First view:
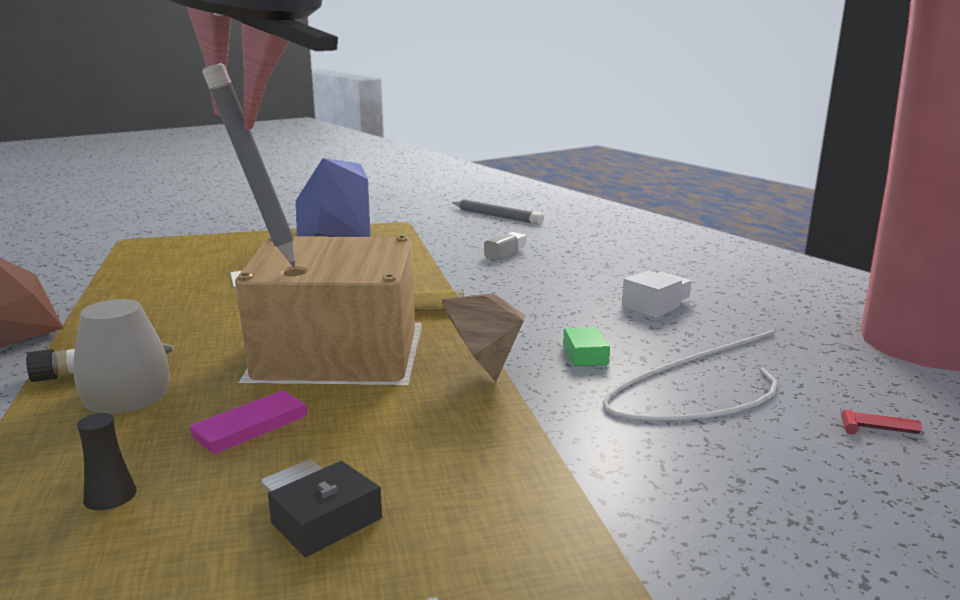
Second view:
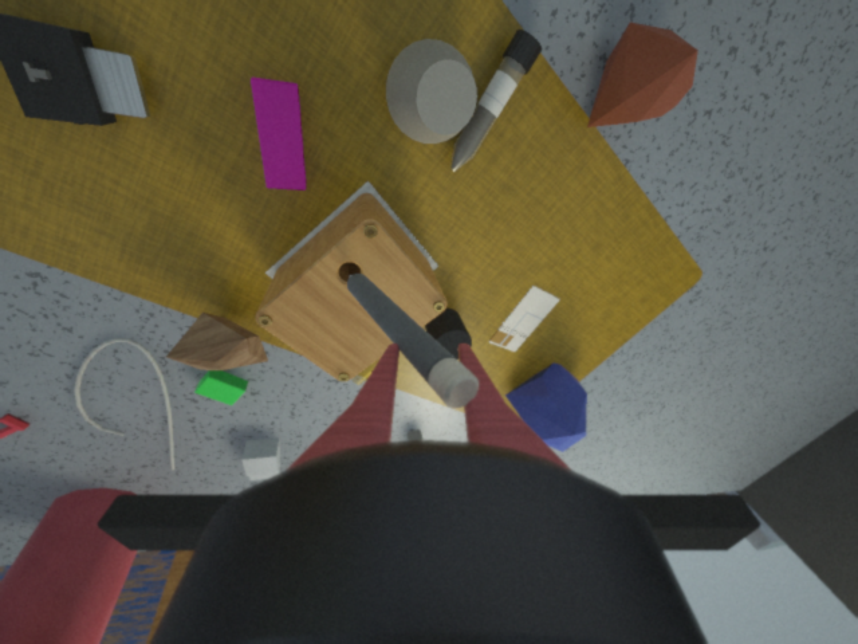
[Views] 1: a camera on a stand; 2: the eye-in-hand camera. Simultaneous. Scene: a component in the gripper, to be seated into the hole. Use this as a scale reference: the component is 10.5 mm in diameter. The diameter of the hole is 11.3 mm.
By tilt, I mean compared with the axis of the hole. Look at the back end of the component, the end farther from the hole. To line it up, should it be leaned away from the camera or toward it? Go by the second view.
Away
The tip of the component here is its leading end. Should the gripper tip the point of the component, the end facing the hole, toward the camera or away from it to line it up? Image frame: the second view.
Toward the camera
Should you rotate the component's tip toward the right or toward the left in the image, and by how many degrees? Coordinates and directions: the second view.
Toward the right, 16°
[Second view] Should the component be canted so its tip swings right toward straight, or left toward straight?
Right
